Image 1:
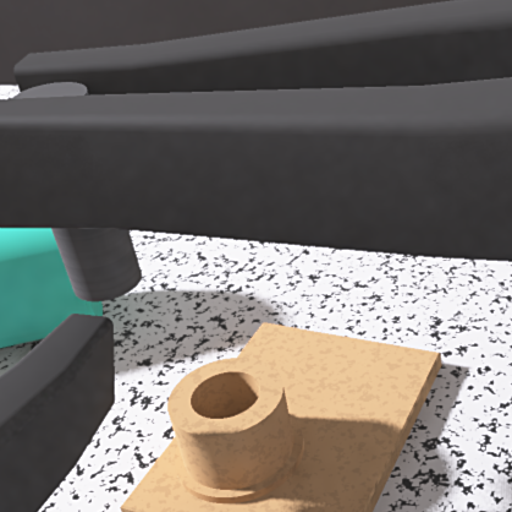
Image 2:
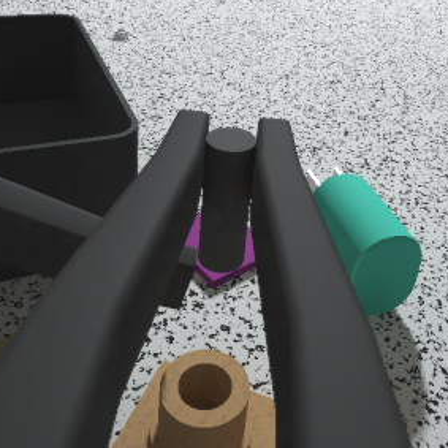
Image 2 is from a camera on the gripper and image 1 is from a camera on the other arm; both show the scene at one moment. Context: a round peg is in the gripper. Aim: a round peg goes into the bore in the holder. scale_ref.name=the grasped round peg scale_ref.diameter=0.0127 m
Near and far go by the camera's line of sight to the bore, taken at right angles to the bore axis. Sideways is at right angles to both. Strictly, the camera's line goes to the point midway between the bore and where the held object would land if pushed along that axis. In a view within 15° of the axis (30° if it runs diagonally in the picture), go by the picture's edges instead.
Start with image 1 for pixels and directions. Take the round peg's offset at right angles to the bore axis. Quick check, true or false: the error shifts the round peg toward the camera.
False
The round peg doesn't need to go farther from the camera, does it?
No, it doesn't.
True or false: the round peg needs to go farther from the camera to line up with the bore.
False
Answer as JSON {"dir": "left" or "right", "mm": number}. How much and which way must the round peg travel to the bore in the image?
{"dir": "right", "mm": 15.5}
